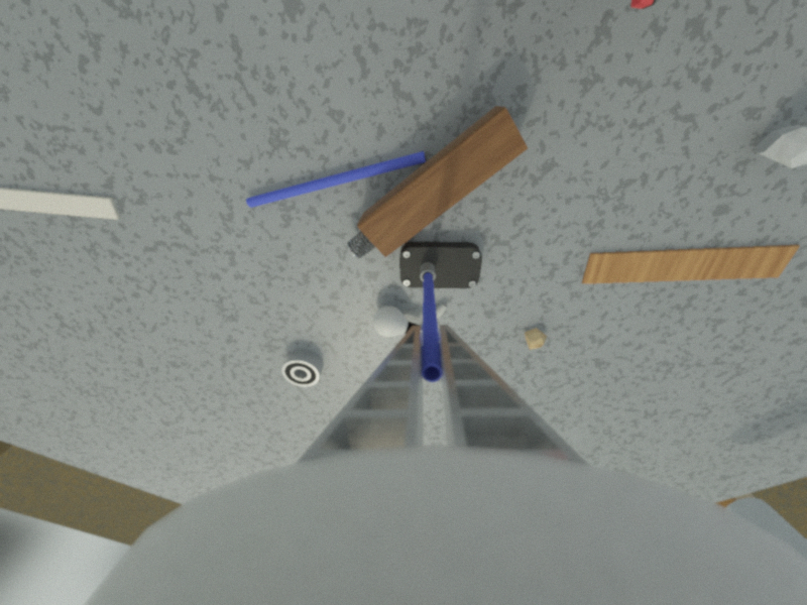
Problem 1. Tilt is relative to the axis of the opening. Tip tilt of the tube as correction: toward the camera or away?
As correction, the tip should be tilted 16° toward the camera.
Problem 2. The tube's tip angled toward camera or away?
away
